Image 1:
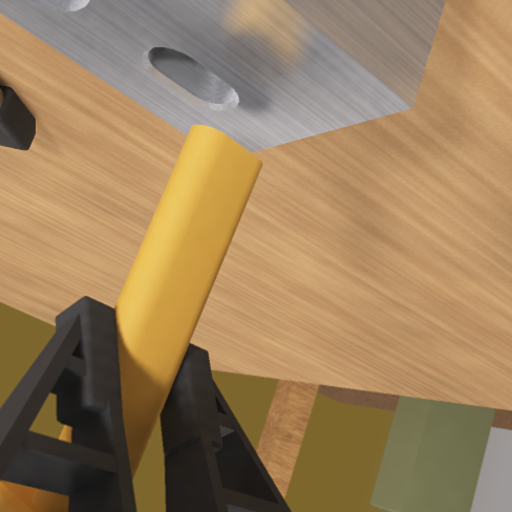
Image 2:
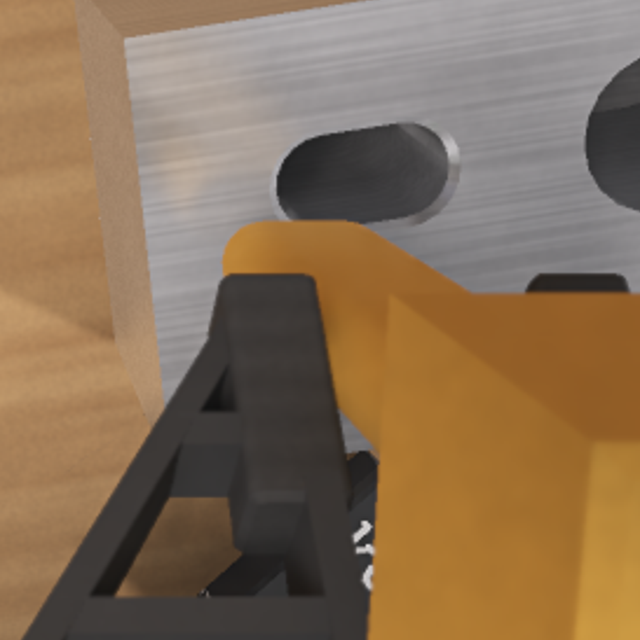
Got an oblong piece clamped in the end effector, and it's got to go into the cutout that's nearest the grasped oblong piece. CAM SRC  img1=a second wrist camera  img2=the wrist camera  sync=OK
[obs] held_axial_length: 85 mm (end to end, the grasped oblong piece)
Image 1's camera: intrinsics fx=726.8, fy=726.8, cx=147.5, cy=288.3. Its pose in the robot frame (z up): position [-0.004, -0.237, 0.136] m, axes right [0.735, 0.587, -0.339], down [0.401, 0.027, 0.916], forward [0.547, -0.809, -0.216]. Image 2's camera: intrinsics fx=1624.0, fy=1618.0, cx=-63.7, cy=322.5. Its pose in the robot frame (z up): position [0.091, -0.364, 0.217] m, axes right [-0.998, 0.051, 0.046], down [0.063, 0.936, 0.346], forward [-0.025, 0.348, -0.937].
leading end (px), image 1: (227, 146)
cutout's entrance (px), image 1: (190, 80)
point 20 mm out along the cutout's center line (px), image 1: (146, 196)
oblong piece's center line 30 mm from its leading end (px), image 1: (151, 329)
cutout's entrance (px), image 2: (365, 179)
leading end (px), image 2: (302, 261)
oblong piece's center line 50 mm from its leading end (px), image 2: (504, 427)
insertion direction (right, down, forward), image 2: [-0.05, -0.35, 0.94]
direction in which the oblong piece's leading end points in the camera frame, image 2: [0.00, -0.22, 0.98]
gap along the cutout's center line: 8.0 mm
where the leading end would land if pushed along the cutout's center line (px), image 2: (279, 234)
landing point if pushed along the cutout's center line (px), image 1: (243, 101)
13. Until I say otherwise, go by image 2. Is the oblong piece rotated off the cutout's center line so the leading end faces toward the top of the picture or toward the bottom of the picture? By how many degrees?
down, 8°
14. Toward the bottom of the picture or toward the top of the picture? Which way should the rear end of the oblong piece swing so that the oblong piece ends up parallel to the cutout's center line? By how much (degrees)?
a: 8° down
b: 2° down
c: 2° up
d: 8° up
a
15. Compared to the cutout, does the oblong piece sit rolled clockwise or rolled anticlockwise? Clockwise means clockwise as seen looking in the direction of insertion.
clockwise
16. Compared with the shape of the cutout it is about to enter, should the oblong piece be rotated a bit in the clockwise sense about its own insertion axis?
No
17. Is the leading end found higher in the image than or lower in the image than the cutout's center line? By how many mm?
lower, 5.0 mm
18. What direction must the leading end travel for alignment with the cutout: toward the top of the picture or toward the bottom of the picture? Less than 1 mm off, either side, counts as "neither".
up
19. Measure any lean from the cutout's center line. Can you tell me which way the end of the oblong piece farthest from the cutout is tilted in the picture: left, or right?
Left
